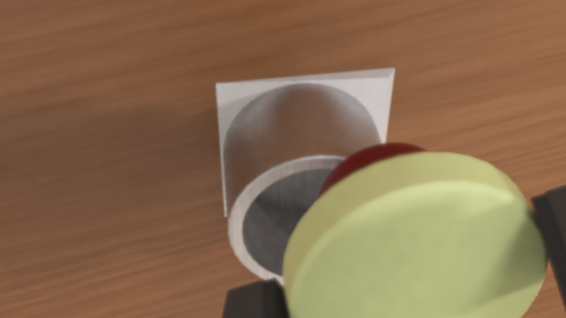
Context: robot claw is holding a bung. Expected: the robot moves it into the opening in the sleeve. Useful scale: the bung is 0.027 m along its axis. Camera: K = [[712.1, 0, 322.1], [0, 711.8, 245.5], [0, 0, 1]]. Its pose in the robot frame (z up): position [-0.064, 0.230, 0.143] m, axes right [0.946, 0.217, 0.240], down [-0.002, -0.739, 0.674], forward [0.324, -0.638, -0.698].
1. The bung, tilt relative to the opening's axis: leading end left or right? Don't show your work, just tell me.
Left
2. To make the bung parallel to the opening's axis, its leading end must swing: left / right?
Right
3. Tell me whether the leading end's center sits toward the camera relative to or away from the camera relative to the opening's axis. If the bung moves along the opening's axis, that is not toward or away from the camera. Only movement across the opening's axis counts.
Toward
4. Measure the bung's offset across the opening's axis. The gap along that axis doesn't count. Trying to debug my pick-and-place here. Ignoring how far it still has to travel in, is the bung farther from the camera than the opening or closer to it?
Closer
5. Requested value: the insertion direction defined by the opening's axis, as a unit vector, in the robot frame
[0.10, 0.02, -0.99]
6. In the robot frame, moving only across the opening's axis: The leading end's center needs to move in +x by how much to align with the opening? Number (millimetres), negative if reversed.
-8
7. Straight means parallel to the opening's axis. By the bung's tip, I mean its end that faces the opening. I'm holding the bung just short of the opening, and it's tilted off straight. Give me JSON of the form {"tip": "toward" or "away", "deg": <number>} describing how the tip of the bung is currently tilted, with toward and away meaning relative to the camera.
{"tip": "away", "deg": 2}
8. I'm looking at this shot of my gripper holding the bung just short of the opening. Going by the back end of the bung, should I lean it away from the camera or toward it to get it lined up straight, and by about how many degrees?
Away from the camera, 2°
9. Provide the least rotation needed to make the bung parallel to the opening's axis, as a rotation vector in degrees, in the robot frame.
[3, -2, 0]
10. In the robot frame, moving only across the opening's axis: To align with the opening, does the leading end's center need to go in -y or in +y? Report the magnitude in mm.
-y, 18 mm
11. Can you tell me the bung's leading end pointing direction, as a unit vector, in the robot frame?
[0.07, -0.04, -1.00]
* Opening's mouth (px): [316, 228]
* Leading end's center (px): [383, 200]
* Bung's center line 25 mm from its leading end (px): [419, 287]
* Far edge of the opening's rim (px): [331, 277]
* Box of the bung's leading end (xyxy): [317, 142, 448, 251]
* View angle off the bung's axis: 40°
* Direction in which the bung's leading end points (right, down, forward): [-0.19, -0.64, 0.74]
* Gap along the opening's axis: 11 mm
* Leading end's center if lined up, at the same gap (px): [323, 263]
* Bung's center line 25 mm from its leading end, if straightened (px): [412, 294]
